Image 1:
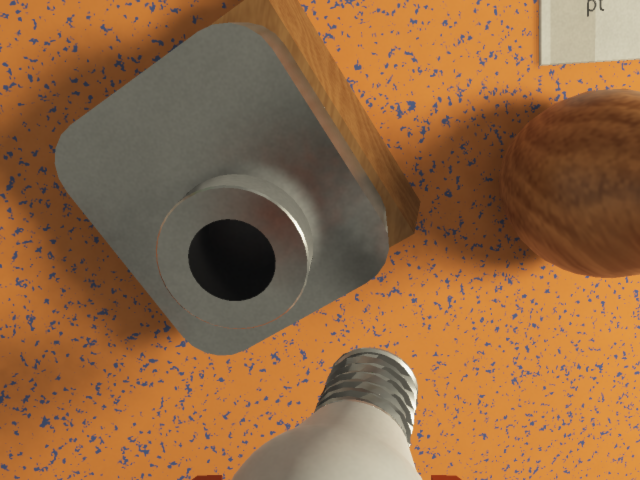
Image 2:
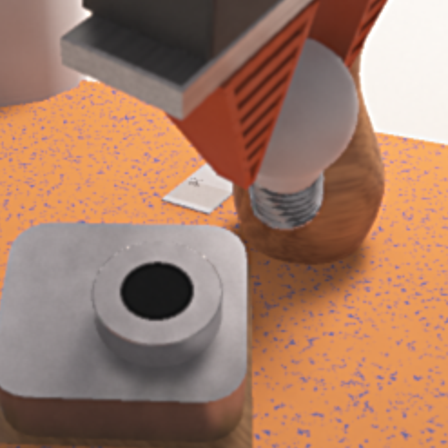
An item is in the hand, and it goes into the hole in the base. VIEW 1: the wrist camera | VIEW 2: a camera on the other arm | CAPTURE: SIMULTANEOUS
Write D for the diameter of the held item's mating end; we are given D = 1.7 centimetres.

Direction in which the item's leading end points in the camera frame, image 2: [0.14, 0.50, 0.86]
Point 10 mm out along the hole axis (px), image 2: (155, 264)
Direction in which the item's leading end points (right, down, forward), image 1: [0.25, -0.37, 0.90]
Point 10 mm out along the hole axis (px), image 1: (220, 281)
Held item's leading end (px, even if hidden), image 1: (374, 384)
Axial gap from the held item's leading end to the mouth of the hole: 16.2 mm

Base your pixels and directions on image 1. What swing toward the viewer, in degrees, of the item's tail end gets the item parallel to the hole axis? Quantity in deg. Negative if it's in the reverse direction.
4

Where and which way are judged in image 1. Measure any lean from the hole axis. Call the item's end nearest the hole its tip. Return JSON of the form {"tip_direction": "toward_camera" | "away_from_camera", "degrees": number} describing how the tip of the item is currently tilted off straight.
{"tip_direction": "toward_camera", "degrees": 4}

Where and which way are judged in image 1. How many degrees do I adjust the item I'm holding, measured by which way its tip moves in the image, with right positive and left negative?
-10°

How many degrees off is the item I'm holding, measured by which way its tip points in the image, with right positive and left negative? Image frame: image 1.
10°
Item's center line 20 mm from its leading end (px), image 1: (351, 458)
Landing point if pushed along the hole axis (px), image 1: (373, 340)

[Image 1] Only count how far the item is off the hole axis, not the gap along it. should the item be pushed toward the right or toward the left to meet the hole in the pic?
toward the left

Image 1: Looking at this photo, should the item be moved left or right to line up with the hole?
It should be moved left.
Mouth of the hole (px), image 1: (231, 261)
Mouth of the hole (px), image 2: (157, 290)

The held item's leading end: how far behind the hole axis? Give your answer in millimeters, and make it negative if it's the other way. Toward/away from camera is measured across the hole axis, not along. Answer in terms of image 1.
10.7

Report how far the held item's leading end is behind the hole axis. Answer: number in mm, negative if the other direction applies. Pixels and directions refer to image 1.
10.7
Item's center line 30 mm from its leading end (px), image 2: (284, 125)
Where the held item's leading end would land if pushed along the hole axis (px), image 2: (282, 244)
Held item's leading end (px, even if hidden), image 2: (286, 200)

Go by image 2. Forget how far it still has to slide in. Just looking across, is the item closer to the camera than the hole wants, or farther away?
farther away

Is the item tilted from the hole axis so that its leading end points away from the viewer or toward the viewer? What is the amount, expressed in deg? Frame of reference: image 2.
Away, 10 degrees

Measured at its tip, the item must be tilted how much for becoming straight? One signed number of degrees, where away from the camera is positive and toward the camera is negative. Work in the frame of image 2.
-10°

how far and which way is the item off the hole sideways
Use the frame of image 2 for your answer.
30.2 mm right

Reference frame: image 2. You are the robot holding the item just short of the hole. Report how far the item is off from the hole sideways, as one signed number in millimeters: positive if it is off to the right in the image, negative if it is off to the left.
+30.2 mm
